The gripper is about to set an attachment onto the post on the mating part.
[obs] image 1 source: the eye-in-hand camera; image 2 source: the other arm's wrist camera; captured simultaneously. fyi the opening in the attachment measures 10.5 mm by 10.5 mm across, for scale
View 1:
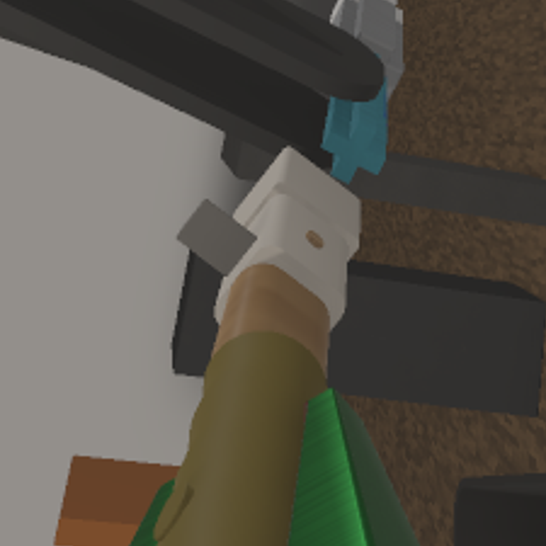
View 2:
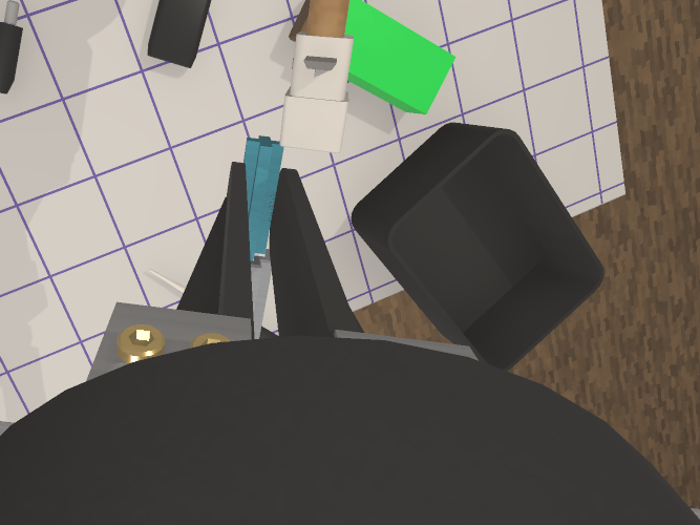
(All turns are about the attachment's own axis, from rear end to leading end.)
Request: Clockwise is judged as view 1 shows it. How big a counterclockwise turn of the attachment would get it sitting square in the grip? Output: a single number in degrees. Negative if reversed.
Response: -18.8
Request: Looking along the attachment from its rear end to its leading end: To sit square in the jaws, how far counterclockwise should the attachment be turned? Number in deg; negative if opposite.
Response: -18.8
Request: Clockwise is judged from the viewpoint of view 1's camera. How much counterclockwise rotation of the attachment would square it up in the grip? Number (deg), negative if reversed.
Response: -18.8
